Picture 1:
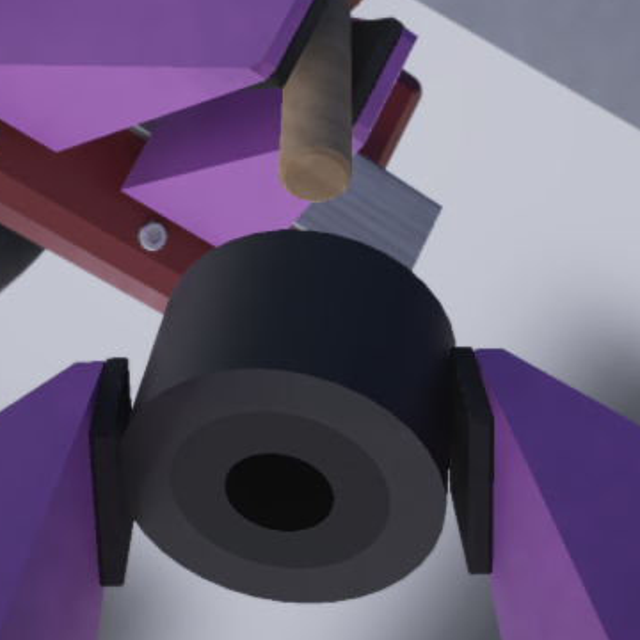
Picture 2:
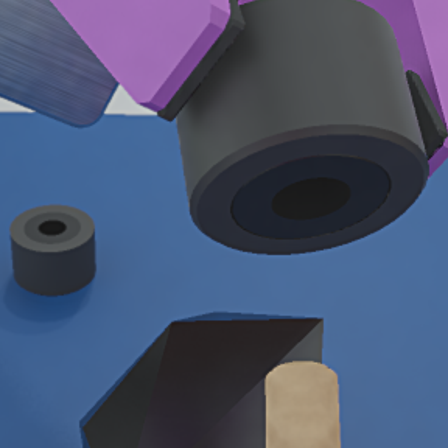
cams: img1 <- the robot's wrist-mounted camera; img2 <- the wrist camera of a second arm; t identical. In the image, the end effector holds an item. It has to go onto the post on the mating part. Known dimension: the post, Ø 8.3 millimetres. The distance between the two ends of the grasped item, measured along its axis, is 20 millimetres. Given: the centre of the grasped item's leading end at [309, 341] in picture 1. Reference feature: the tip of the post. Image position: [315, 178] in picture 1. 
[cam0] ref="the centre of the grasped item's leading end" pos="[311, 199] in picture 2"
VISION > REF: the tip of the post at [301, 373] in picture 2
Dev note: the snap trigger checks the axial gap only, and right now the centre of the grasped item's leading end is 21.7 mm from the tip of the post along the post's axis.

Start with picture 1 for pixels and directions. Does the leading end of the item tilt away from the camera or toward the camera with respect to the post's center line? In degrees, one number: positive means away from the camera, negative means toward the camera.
5
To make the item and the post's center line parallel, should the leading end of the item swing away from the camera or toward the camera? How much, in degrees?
toward, 5°
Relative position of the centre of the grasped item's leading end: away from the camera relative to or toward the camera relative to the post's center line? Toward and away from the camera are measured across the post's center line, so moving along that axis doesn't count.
away
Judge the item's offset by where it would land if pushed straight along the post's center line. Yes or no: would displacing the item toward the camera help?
Yes
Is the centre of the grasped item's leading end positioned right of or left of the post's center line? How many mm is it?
left, 0.2 mm
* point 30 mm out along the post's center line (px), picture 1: [310, 385]
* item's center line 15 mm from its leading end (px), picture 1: [287, 452]
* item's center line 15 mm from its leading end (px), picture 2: [290, 98]
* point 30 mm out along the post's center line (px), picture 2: [295, 153]
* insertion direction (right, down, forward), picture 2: [0.02, 0.88, -0.48]
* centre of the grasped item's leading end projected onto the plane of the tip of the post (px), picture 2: [316, 364]
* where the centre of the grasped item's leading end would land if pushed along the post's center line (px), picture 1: [313, 198]
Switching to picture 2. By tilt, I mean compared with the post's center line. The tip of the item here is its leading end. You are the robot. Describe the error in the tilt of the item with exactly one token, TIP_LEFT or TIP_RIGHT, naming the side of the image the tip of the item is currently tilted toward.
TIP_RIGHT
